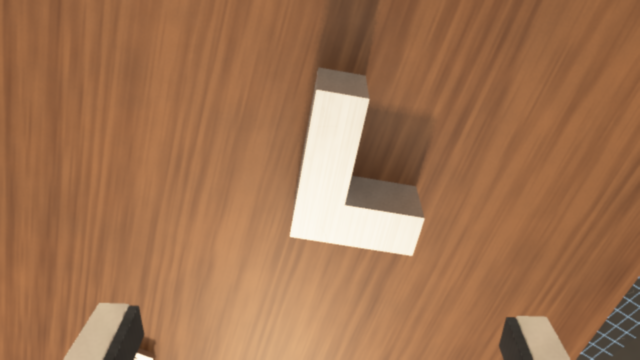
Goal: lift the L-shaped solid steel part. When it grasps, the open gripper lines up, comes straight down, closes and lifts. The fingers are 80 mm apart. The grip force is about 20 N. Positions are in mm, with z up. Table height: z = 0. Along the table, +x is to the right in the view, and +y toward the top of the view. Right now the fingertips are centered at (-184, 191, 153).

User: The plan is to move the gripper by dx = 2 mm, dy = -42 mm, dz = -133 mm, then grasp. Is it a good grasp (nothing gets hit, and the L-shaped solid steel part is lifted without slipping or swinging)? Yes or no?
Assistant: Yes

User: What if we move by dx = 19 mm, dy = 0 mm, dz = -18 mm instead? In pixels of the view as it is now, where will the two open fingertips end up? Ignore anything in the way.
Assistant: (239, 270) and (559, 280)

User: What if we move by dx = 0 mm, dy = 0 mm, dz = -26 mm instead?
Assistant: (173, 248) and (474, 257)

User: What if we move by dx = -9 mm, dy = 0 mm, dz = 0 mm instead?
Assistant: (104, 318) and (462, 330)

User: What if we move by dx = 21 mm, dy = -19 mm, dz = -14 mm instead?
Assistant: (250, 336) and (555, 346)

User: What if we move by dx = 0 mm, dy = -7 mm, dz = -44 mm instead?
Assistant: (191, 230) and (457, 238)
